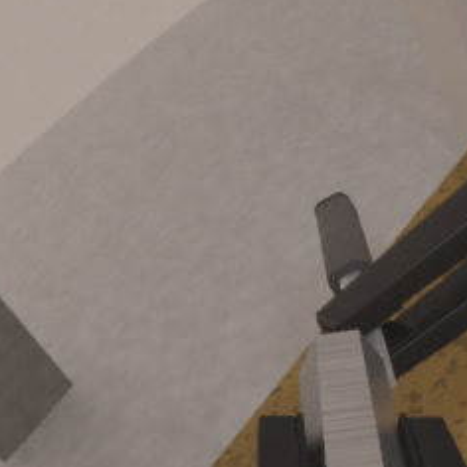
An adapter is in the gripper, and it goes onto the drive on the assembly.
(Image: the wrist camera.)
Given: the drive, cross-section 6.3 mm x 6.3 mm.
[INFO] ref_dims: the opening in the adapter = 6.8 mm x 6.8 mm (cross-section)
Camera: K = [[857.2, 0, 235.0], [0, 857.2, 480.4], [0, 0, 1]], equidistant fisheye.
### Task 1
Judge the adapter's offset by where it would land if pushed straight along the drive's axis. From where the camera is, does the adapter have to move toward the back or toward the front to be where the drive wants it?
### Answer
back
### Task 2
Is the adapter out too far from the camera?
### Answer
No
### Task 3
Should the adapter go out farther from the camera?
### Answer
Yes
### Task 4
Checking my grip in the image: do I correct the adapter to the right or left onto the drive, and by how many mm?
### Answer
Right, 6.4 mm
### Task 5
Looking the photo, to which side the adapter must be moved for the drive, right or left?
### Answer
Right
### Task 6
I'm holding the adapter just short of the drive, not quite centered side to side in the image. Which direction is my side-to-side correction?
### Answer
Rightward.
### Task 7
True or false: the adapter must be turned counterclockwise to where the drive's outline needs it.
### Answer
True
